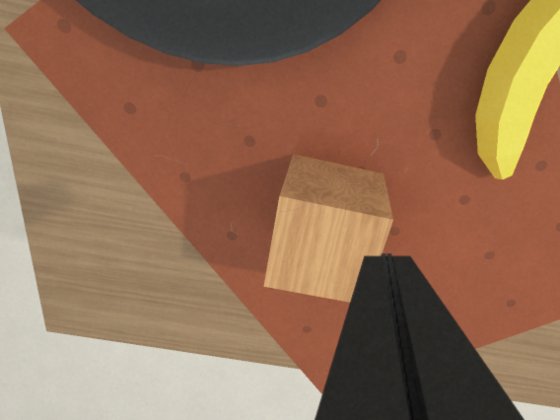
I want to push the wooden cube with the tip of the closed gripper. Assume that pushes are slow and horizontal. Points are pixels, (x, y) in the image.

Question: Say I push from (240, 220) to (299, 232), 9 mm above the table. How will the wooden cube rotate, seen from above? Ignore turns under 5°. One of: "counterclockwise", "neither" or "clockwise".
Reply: counterclockwise

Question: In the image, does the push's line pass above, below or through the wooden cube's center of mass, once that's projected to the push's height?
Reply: Below it

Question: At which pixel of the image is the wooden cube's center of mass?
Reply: (327, 226)

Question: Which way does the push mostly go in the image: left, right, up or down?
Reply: right
